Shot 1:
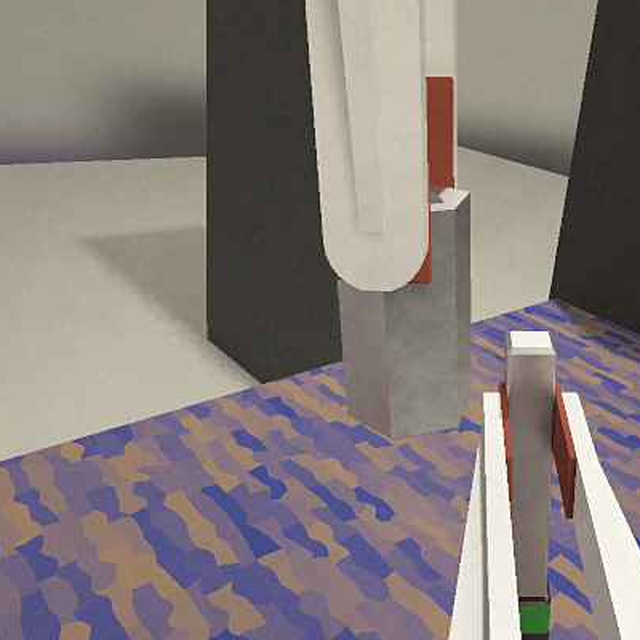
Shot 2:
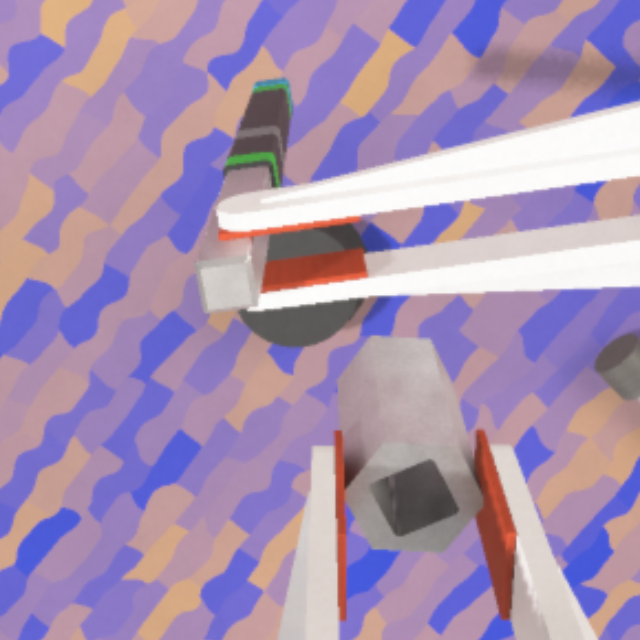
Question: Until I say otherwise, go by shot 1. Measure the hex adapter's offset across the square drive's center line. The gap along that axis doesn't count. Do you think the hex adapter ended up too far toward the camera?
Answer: Yes

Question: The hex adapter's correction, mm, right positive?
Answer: 20.8 mm

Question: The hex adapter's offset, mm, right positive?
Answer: -20.8 mm

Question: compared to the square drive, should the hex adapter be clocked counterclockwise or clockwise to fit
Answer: clockwise
